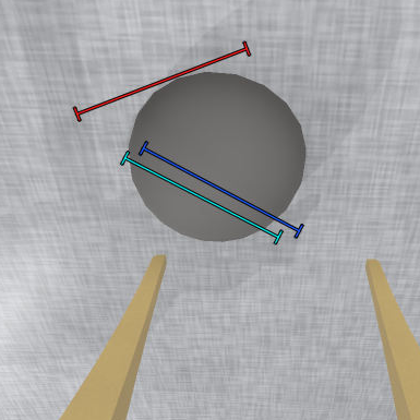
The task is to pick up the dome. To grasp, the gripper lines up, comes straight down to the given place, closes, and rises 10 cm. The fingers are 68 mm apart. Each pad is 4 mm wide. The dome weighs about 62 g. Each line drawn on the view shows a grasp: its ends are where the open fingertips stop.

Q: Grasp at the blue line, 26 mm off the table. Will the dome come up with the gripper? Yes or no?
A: No
